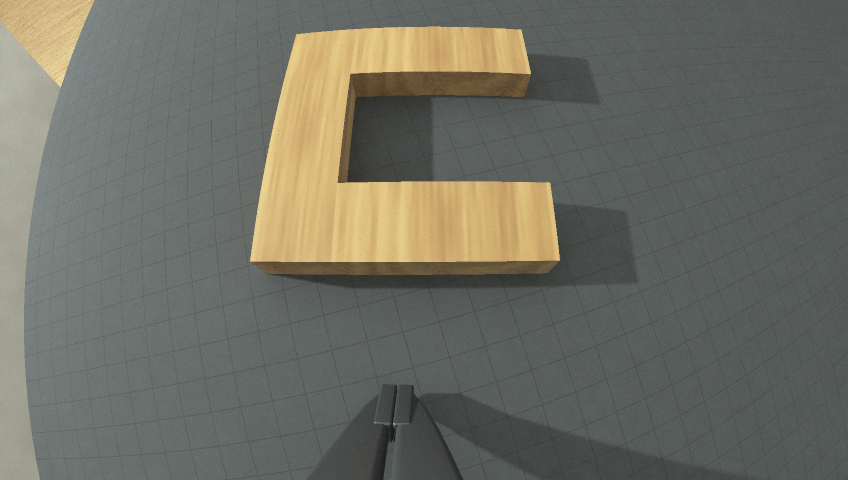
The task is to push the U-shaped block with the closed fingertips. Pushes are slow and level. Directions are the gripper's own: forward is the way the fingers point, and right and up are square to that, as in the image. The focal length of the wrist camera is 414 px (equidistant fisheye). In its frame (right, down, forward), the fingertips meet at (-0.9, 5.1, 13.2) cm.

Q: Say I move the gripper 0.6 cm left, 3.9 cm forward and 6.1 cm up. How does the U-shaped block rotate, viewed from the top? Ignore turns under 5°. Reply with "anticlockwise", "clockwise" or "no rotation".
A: no rotation
